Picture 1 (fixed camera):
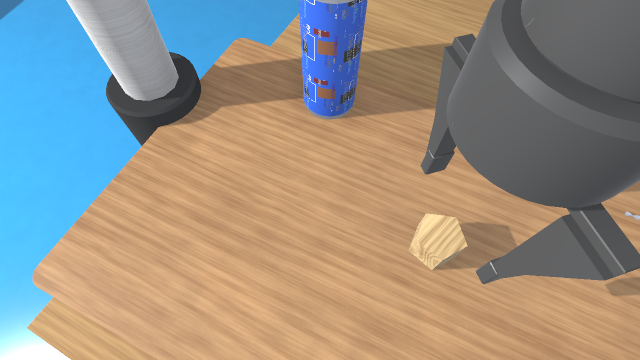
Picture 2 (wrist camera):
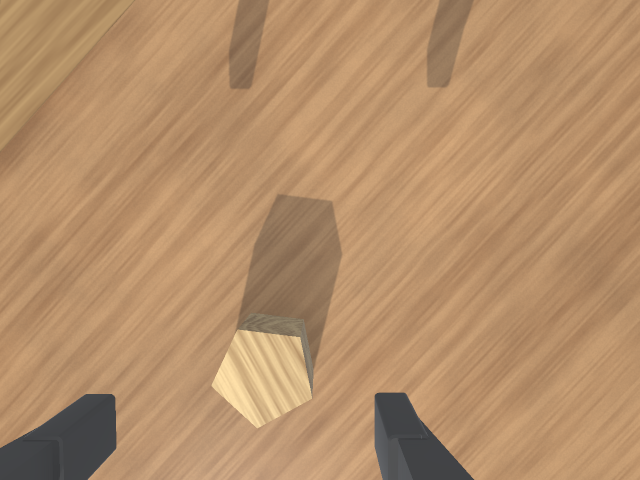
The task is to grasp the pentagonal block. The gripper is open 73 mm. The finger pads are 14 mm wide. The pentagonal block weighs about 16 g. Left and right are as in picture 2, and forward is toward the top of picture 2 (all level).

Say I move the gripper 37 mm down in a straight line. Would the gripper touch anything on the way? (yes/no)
no
